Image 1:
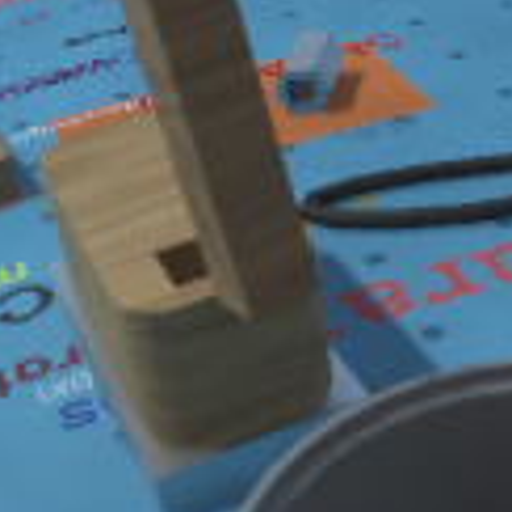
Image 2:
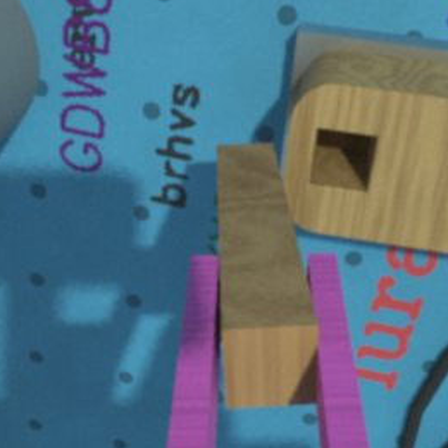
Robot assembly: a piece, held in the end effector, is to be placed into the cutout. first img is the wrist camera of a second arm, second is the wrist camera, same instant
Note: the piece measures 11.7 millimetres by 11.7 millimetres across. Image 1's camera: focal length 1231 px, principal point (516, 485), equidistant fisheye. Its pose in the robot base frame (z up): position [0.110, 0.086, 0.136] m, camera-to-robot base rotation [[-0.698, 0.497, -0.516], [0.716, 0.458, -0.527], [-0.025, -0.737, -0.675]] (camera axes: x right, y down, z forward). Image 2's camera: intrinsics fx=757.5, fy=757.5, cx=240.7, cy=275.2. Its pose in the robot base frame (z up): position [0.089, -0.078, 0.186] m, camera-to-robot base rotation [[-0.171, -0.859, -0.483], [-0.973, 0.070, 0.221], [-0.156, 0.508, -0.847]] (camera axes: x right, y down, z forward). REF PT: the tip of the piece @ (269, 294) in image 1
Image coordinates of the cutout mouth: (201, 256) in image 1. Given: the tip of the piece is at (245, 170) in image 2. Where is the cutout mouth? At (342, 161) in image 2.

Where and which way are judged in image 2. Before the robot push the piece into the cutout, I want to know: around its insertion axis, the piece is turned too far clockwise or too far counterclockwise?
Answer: Too far counterclockwise
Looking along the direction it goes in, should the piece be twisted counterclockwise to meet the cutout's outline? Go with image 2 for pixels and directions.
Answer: No.
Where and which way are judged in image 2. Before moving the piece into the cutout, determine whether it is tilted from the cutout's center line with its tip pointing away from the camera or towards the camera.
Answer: away
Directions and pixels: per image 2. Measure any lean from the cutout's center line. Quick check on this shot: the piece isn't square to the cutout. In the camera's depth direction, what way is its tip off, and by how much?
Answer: Away from the camera, 6°
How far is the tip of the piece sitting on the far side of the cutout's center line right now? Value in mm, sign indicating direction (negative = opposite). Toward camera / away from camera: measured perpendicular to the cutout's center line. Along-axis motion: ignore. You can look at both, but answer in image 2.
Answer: 6.5
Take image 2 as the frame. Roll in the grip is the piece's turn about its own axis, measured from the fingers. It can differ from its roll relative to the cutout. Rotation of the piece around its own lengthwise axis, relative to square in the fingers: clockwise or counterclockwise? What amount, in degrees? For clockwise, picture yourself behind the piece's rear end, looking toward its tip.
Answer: 0°
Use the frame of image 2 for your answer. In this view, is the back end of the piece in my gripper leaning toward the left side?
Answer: No
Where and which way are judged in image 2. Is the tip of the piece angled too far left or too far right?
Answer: Too far left
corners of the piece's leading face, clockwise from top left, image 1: (219, 301), (285, 268), (322, 286), (252, 322)
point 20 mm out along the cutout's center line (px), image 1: (179, 143)
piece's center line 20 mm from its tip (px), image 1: (229, 168)
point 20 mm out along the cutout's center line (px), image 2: (337, 202)
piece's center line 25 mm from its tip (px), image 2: (251, 216)
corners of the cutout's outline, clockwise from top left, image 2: (316, 128), (378, 136), (367, 192), (308, 184)
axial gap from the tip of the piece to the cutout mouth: 2.0 mm
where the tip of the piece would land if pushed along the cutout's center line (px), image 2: (246, 167)
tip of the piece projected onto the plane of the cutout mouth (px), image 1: (271, 305)
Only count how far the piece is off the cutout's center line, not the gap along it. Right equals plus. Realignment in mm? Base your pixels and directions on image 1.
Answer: -9.2 mm
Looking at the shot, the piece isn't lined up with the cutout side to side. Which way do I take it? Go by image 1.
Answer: Left
